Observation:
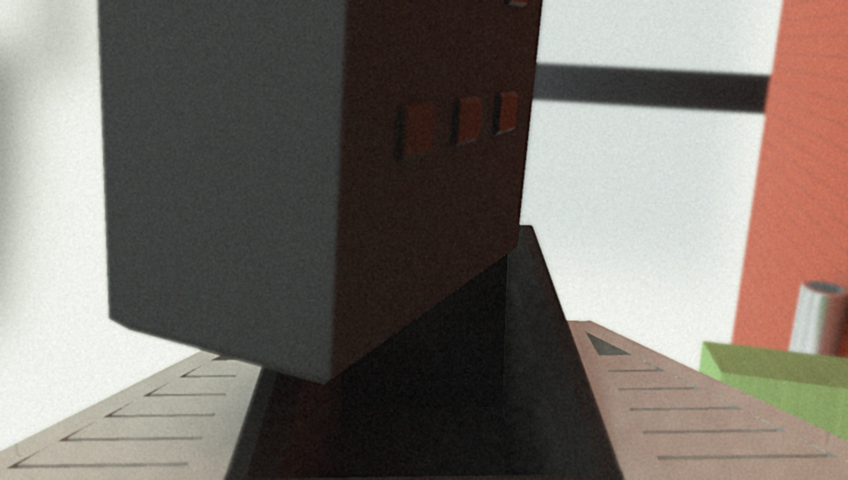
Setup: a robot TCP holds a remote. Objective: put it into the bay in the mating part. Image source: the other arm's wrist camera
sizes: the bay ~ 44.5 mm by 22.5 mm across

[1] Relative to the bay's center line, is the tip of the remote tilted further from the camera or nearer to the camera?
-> nearer
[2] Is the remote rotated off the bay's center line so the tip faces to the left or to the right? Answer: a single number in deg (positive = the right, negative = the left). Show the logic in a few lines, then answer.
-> Tip at (352, 285)
20 mm back along its center line: (362, 74)
If it were straight, that would be at (341, 78)
The difference has a component of 19.7 px to the right
At about 11.4 px/mm, that's 19.7 / 11.4 = 1.7 mm
Its rear end leans asin(1.7 / 20) = 5° that way, so its tip points to the left
So: -5
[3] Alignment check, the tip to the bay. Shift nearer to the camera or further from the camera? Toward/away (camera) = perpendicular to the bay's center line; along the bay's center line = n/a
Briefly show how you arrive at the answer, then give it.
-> Tip at (352, 285), bay at (421, 319)
Gap along the axis ≈ 5.6 mm
Pushed straight in, it lands at (354, 336)
Its miss has a component of 14.5 px nearer to the camera
Scale that way ≈ 4.89 px/mm
Offset = 14.5 / 4.89 = 3.0 mm
So: further
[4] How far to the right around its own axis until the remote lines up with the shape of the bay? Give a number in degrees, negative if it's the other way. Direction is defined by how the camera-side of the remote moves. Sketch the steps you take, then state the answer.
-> Across its tip, its midline runs from (275, 269) to (436, 304)
Matched to the bay, that would run from (260, 280) to (443, 291)
So it's rolled about 25° to the left
So: 25
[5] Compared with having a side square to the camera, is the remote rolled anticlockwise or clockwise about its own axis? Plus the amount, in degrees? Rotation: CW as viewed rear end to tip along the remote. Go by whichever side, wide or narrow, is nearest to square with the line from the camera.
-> clockwise, 28 degrees
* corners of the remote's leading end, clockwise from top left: (129, 330), (368, 230), (505, 255), (323, 384)
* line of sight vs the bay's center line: 61 degrees
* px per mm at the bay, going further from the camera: 4.7
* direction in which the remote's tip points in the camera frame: [-0.07, 0.96, 0.26]
